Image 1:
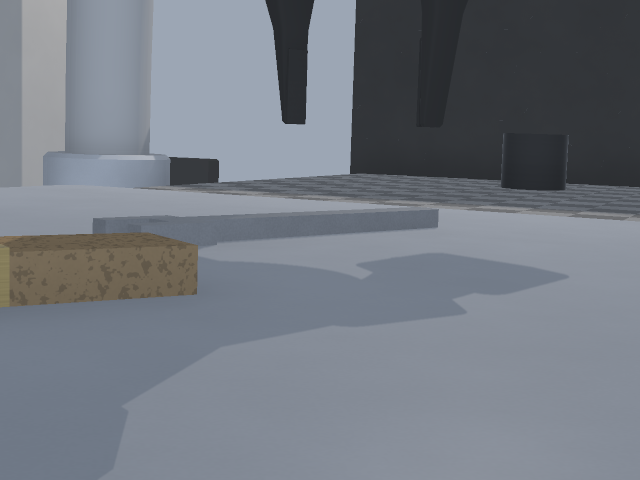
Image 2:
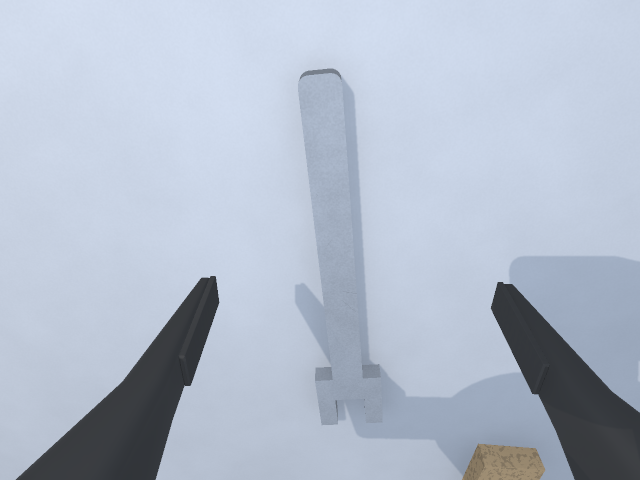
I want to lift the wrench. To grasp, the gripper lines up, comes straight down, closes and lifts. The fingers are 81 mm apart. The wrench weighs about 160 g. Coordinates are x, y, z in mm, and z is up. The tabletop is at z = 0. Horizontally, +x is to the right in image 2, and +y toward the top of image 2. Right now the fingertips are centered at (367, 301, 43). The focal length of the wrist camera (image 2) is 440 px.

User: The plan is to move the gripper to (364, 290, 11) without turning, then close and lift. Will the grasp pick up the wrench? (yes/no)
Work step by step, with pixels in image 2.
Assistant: Open fingertips: (232, 261) and (450, 265)
Their height above the table: 11 mm
Way in: clear.
Between the pads: nothing. They close 3 mm short of it.
Answer: no
